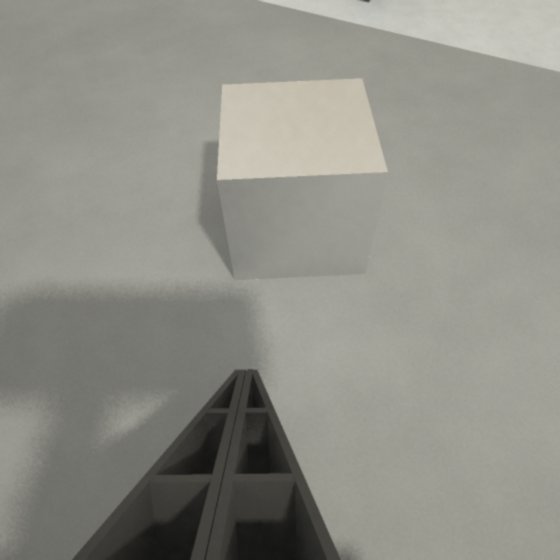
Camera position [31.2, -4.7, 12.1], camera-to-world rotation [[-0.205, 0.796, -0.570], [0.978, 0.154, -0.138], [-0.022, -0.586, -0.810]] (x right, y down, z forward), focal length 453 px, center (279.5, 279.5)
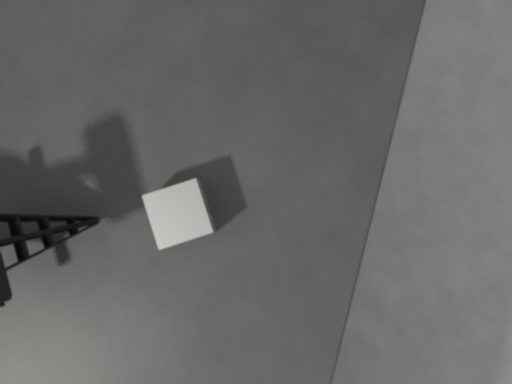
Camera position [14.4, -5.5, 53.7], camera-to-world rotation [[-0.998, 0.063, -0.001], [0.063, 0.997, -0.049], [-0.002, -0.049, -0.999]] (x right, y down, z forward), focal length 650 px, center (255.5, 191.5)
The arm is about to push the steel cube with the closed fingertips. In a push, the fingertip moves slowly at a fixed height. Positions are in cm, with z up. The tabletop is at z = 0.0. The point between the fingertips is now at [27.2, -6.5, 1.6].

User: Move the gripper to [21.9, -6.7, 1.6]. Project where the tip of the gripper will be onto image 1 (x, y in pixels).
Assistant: [284, 230]

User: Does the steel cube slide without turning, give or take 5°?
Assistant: Yes
